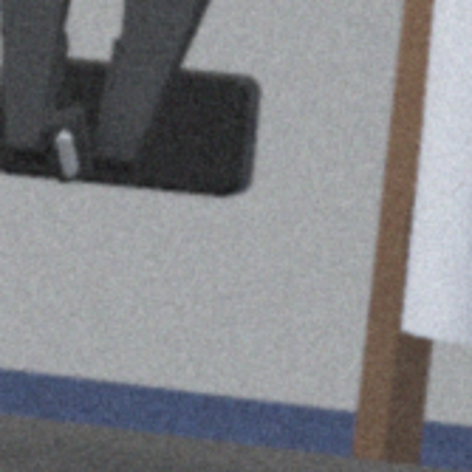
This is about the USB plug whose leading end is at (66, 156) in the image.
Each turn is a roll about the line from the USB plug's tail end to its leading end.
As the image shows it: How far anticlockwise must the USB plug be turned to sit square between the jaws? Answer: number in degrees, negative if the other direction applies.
-18.4
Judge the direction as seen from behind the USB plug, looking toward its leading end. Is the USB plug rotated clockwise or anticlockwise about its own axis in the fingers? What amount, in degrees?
clockwise, 18.4°
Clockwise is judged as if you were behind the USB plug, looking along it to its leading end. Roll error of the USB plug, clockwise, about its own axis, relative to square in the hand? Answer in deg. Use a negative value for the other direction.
18.4
